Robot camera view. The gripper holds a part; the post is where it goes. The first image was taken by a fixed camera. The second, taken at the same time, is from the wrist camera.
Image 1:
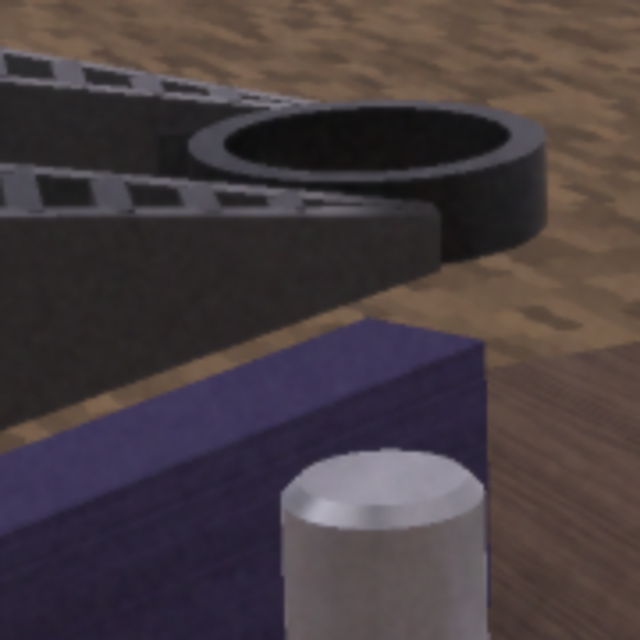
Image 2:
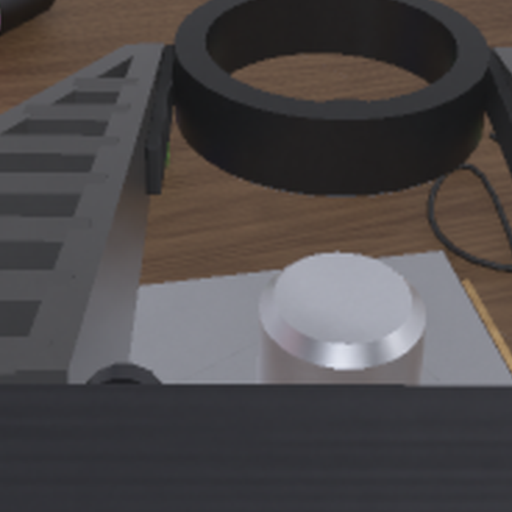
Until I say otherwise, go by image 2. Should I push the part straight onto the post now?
Yes. It's lined up and straight, so push it straight on.
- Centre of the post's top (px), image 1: (382, 477)
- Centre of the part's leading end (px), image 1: (370, 225)
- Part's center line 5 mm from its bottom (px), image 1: (368, 181)
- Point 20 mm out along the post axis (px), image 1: (377, 304)
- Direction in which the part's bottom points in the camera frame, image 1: [0.02, 0.98, 0.20]
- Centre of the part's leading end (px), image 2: (328, 109)
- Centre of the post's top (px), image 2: (342, 295)
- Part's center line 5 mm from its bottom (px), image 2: (329, 74)
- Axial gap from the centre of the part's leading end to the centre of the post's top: 2.8 cm
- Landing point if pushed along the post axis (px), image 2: (322, 296)
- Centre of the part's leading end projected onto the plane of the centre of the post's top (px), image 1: (377, 469)
